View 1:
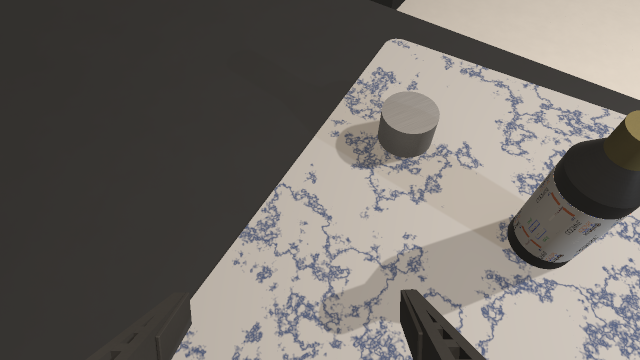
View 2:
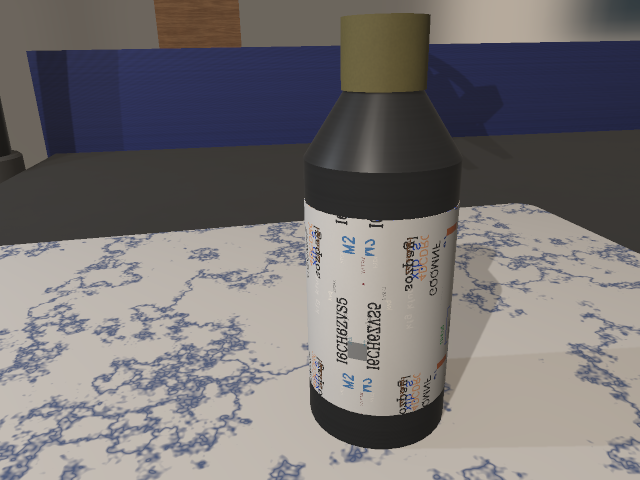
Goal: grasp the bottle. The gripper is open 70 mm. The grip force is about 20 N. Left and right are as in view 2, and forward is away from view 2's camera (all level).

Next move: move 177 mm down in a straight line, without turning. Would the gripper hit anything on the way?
No
